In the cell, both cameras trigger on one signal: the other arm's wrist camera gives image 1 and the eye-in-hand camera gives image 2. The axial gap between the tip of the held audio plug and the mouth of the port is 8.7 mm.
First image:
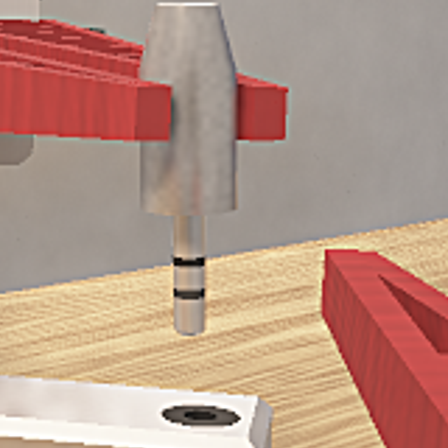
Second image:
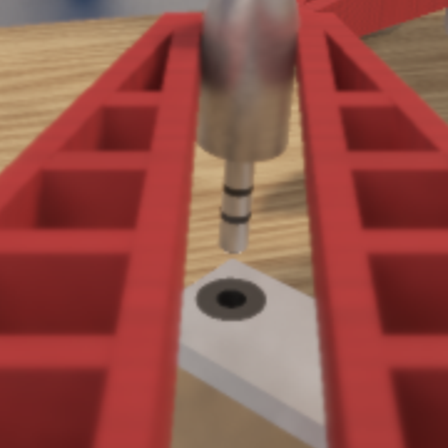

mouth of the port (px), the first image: (200, 416)
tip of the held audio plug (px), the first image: (190, 333)
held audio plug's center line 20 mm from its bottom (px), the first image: (188, 152)
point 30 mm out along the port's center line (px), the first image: (210, 141)
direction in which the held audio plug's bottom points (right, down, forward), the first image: [0.03, 0.99, 0.15]
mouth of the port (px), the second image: (231, 299)
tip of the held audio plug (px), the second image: (232, 247)
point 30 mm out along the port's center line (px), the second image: (235, 70)
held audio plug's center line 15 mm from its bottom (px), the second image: (242, 131)
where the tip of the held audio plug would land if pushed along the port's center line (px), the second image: (231, 311)
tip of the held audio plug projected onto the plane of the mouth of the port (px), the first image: (187, 410)

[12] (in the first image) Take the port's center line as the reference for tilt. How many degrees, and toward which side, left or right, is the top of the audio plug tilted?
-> 2 degrees, left

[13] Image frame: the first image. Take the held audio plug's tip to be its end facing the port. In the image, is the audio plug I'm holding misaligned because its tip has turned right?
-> Yes

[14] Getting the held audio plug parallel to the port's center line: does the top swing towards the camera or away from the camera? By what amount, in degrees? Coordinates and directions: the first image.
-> 2 degrees away

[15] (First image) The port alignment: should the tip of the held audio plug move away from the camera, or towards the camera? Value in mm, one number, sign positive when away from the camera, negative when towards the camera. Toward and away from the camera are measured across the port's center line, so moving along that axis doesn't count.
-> -2

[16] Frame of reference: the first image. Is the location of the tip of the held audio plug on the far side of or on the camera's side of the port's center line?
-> far side

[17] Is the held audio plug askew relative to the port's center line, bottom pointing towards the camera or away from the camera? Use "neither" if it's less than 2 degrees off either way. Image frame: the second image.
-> neither
